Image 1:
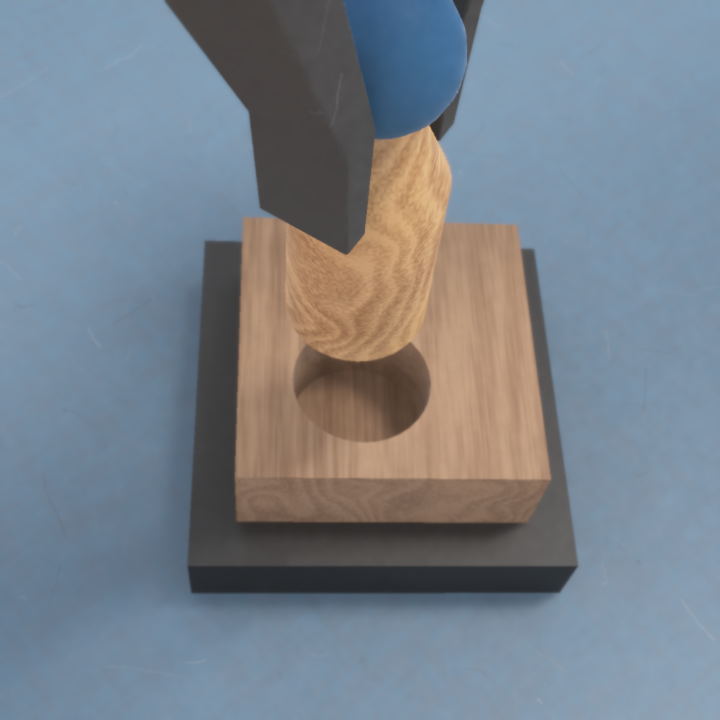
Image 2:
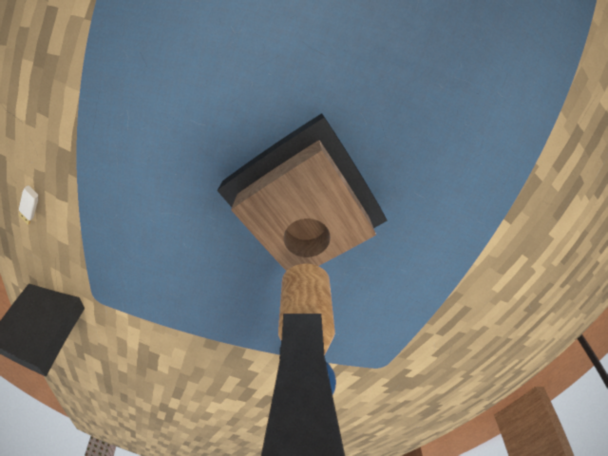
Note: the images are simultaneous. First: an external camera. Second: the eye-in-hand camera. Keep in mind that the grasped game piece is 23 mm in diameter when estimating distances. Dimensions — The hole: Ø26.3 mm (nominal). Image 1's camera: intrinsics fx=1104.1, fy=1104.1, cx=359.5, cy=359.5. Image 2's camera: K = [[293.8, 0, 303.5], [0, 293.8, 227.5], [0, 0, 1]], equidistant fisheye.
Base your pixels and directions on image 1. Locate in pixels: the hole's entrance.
(362, 380)
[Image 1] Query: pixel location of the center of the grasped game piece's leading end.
(355, 302)
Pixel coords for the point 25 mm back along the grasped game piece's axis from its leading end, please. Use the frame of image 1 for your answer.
(366, 206)
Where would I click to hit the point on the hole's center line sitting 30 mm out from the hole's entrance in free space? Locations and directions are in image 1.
(377, 289)
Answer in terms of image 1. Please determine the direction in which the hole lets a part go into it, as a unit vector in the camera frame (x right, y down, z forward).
[-0.08, 0.52, 0.85]
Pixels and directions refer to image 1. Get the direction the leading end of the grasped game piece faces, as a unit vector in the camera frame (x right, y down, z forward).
[-0.06, 0.52, 0.85]
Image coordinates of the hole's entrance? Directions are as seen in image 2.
(307, 238)
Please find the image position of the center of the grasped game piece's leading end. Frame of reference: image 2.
(305, 281)
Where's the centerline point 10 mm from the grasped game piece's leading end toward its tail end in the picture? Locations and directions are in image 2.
(306, 296)
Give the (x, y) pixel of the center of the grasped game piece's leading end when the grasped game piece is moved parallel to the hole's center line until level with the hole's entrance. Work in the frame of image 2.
(304, 245)
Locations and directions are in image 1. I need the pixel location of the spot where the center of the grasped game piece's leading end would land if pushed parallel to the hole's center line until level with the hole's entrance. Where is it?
(343, 393)
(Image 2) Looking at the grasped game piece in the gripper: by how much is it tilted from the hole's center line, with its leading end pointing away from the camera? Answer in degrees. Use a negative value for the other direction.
-1
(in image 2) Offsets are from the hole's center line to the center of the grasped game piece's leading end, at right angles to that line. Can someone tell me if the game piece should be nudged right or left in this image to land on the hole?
It should be nudged right.
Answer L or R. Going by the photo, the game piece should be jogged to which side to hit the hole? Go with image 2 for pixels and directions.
R
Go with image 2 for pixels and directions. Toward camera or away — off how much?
4.4 mm away from the camera.
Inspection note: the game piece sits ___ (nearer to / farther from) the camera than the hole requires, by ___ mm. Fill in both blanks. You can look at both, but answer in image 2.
Farther from, 4.4 mm
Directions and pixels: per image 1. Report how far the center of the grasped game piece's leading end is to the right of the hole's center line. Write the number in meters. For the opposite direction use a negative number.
-0.0032
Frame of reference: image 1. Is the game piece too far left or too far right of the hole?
left
